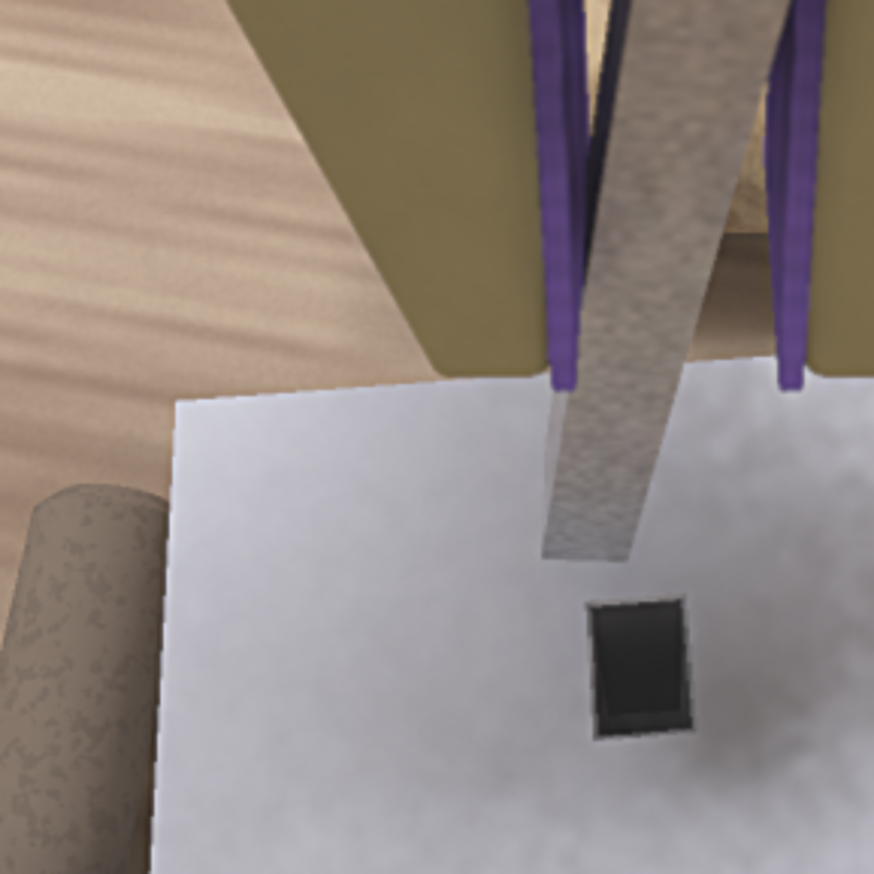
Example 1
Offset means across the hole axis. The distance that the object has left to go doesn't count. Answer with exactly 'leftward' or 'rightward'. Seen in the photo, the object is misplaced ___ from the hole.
leftward

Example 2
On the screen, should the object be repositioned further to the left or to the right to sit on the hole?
It should be repositioned further to the right.

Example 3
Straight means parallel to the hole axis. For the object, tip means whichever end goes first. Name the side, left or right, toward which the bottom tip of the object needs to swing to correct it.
right

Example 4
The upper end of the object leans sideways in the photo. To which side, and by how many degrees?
Right, 7°

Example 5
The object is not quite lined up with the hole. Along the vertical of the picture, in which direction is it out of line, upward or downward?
Upward

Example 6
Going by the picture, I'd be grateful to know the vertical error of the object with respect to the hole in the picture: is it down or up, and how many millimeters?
Up, 7.3 mm

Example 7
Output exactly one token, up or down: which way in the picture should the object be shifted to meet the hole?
down

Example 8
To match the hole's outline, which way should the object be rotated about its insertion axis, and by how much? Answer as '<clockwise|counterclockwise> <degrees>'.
counterclockwise 5

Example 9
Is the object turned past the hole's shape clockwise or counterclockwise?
clockwise

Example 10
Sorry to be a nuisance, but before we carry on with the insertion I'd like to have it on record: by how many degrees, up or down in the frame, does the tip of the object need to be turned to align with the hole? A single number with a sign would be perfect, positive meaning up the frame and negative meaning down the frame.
+3°

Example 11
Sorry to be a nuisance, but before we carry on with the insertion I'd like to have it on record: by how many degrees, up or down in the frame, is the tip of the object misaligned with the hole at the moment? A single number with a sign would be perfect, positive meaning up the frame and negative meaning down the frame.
-3°

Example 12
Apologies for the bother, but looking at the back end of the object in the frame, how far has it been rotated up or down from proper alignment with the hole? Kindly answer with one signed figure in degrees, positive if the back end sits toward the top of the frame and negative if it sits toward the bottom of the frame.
+3°
